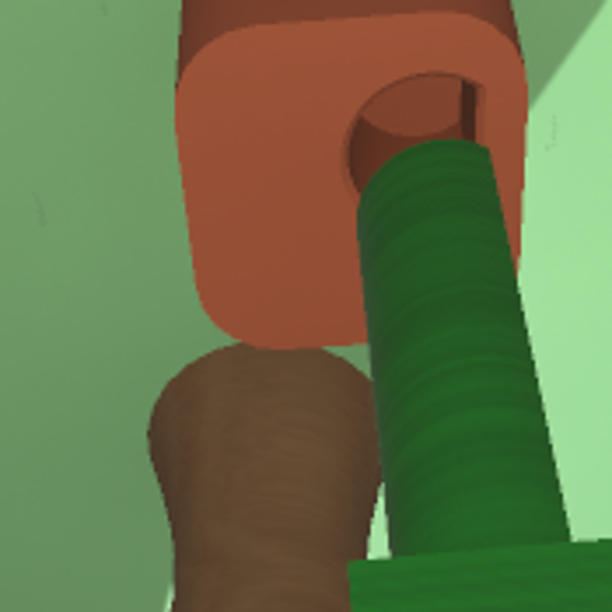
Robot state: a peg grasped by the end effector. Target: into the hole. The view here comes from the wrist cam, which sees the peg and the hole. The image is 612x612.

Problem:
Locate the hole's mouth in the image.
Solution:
(429, 158)
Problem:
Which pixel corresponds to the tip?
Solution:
(440, 218)
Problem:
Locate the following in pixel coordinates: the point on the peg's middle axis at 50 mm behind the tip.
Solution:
(484, 485)
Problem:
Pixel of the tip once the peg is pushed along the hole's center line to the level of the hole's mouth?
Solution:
(431, 149)
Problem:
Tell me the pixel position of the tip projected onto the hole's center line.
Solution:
(437, 226)
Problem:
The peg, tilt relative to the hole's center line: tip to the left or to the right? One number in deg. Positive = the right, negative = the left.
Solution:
-1.2
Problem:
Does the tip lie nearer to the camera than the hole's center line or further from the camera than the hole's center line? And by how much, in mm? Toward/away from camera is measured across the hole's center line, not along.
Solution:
Nearer, 1.1 mm
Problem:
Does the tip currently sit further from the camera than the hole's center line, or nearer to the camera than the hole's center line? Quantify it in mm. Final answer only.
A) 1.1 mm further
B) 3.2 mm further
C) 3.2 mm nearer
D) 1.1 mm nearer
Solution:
D
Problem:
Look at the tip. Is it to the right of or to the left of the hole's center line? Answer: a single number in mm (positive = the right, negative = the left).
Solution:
0.5
